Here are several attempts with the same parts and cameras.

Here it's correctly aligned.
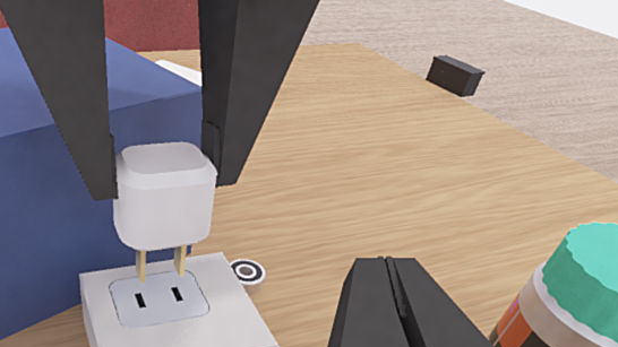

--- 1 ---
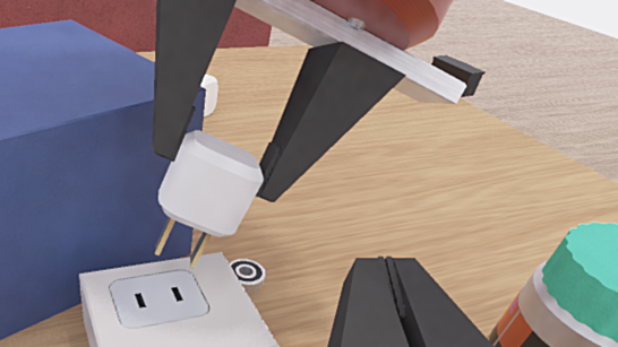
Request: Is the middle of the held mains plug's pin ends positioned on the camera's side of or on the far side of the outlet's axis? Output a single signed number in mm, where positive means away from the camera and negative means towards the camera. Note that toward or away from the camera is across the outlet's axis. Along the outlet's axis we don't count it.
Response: +12.0
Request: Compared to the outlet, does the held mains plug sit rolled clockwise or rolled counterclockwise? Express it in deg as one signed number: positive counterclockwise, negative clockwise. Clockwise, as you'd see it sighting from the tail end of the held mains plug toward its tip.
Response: -20
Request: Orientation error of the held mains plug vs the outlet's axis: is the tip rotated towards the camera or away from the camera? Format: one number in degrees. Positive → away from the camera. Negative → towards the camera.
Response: -9
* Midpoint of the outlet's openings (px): (158, 297)

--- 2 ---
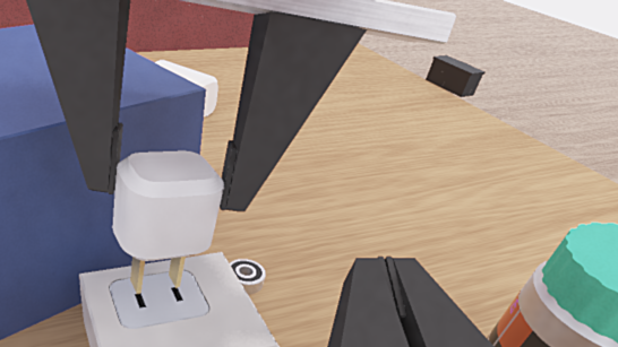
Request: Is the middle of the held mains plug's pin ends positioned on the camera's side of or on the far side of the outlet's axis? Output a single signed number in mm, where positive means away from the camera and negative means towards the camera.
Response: -5.3
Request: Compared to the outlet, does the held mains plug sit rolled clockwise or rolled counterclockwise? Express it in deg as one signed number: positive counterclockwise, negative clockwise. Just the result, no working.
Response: +4
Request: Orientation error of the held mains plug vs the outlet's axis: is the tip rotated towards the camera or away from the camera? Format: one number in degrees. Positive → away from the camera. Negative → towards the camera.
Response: -2
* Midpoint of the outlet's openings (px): (158, 297)

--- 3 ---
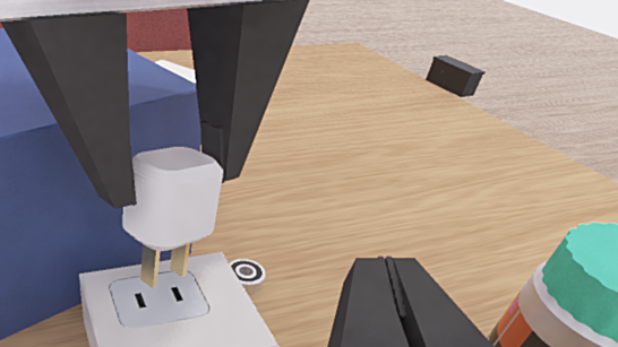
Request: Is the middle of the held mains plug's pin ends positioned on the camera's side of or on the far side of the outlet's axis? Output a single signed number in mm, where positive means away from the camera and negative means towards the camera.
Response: +2.4
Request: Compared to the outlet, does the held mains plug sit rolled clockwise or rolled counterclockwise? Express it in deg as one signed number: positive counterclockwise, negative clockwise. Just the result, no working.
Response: +24
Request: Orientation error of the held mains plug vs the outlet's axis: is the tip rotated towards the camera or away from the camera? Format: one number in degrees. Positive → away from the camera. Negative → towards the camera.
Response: -9
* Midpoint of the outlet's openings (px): (158, 297)

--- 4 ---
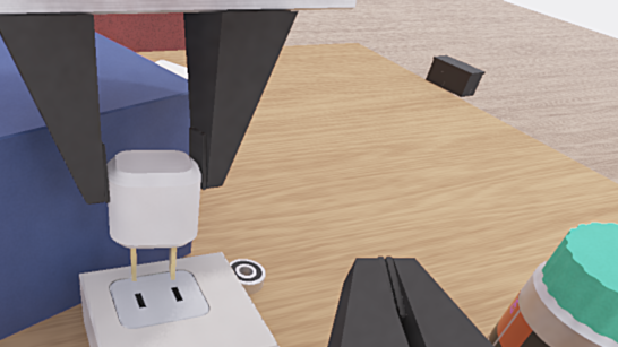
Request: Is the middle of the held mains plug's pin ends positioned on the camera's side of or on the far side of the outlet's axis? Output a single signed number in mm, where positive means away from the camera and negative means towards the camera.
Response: +5.8
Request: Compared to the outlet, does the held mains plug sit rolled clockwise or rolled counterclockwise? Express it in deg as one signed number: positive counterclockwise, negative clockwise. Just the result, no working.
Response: -11
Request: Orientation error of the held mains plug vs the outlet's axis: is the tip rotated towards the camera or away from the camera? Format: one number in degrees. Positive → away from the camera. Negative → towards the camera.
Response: -4
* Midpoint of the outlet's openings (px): (158, 297)

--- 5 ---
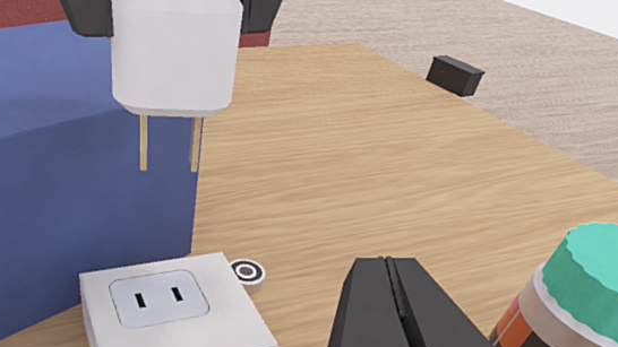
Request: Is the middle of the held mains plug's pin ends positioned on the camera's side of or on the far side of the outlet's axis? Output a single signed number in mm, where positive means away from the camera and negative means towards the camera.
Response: -4.6
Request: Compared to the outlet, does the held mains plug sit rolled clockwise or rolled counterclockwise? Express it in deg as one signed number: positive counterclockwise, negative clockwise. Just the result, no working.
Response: -14
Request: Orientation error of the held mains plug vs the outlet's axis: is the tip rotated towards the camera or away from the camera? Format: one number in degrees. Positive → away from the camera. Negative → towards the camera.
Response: 0
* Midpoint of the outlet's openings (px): (158, 297)

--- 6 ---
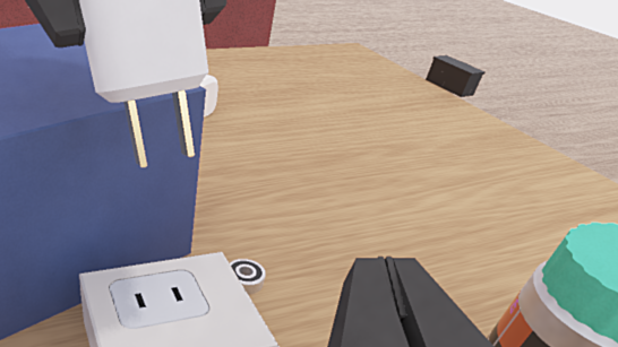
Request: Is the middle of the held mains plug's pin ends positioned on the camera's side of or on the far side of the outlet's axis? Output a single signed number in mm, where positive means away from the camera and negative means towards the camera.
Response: -1.7
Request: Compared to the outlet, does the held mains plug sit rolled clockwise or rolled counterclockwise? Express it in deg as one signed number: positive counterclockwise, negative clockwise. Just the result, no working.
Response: 0
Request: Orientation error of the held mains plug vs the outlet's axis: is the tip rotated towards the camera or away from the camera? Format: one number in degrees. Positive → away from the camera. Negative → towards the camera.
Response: -18
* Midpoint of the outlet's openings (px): (158, 297)

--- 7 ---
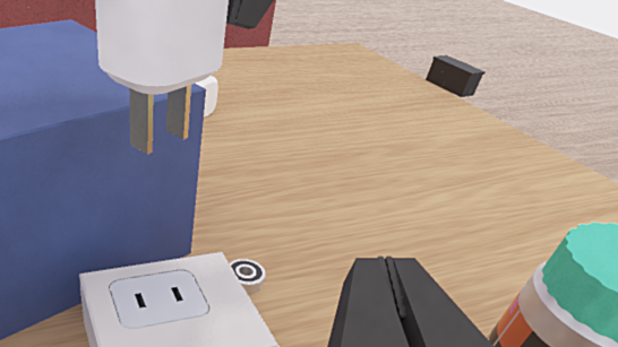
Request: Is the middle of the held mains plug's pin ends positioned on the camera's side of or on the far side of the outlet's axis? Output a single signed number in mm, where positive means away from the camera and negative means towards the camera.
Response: -1.6
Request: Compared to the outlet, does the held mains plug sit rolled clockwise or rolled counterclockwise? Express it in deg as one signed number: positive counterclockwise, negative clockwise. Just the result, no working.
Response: +29
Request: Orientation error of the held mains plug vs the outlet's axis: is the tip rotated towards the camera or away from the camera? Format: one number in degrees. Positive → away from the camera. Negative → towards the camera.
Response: 0
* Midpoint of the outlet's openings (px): (158, 297)
